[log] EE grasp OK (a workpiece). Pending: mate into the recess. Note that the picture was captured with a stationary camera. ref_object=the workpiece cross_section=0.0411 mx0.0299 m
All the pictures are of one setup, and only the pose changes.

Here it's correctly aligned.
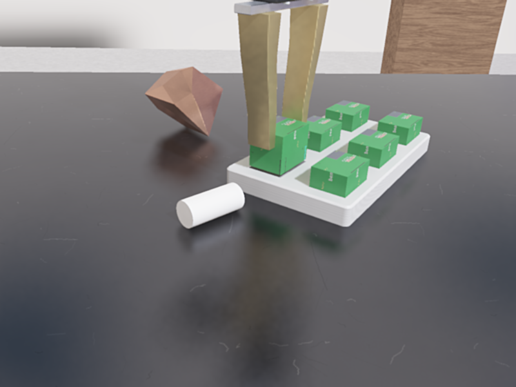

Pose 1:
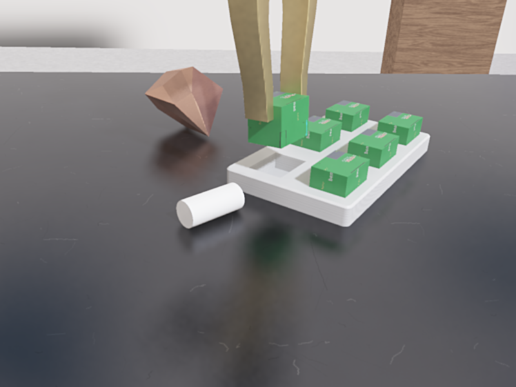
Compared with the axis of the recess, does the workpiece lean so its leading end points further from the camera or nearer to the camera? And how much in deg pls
3 degrees nearer

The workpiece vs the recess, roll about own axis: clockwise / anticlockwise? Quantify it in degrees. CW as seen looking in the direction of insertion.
0 degrees

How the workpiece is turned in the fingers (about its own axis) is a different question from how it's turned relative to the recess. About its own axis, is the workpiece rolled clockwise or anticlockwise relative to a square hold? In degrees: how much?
0 degrees

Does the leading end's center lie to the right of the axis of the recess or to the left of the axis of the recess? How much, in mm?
0.8 mm left

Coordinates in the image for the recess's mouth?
(278, 164)

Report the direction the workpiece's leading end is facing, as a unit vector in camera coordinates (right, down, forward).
[0.01, 0.91, 0.41]

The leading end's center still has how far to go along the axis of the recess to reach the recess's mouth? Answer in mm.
26.6 mm

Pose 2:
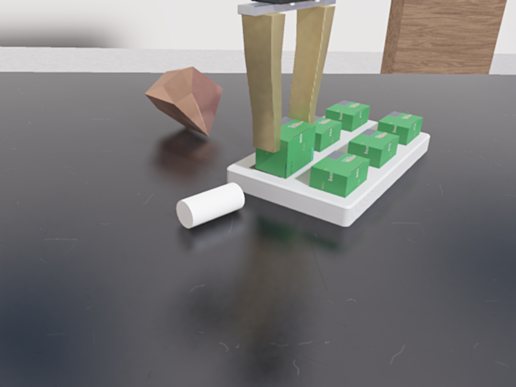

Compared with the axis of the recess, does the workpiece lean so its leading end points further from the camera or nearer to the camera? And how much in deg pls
3 degrees further

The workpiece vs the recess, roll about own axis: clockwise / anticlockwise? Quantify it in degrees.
2 degrees clockwise

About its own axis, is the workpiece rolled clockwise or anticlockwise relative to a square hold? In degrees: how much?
0 degrees

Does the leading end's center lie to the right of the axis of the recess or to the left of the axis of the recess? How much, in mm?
5.5 mm right

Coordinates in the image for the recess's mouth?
(278, 164)

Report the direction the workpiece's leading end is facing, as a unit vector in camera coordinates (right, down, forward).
[-0.02, 0.87, 0.50]

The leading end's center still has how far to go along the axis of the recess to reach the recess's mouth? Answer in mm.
1.9 mm

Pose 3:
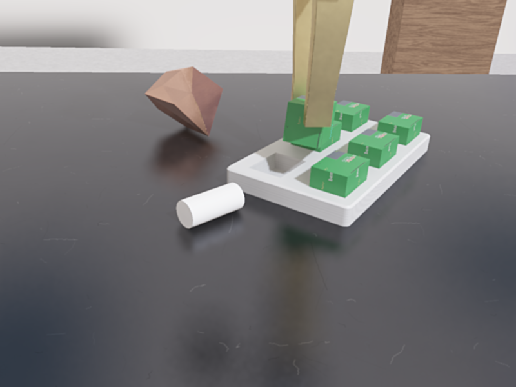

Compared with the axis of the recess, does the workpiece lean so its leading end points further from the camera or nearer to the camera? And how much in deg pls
6 degrees nearer

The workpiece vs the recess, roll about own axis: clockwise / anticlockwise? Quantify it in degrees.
12 degrees anticlockwise

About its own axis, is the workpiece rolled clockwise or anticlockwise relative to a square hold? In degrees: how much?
28 degrees clockwise

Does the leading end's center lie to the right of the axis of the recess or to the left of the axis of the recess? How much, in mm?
22.5 mm right

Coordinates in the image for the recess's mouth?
(278, 164)

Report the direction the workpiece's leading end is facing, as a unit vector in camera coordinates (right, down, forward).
[-0.12, 0.93, 0.36]

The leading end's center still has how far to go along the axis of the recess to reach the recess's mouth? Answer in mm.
19.9 mm

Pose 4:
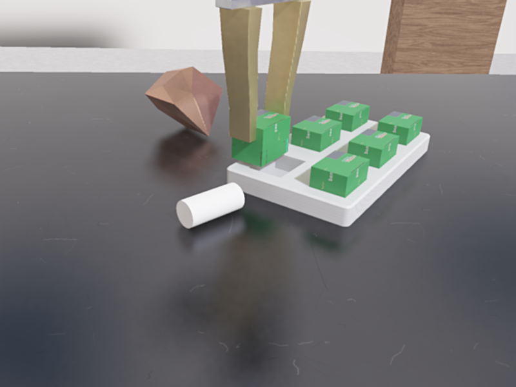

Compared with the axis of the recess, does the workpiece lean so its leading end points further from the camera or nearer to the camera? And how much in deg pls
0 degrees

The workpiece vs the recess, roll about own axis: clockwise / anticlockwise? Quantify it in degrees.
0 degrees

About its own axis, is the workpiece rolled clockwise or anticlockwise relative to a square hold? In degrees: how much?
0 degrees

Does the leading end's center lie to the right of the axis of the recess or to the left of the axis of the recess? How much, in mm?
15.2 mm left

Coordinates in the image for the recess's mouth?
(278, 164)

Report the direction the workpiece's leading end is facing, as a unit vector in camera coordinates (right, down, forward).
[-0.05, 0.89, 0.45]

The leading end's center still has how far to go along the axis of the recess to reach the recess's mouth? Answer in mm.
4.0 mm

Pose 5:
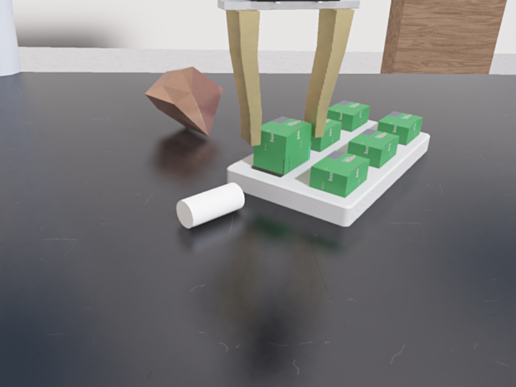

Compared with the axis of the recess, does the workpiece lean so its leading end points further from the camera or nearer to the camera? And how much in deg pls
1 degree nearer

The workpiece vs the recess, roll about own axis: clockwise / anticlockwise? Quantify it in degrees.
1 degree clockwise

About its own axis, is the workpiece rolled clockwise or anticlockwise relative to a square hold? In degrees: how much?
31 degrees anticlockwise

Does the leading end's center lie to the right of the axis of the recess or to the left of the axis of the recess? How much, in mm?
3.2 mm right

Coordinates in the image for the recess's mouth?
(278, 164)

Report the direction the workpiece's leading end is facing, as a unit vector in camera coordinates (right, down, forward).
[-0.04, 0.90, 0.44]

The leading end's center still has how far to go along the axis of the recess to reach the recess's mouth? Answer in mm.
1.4 mm
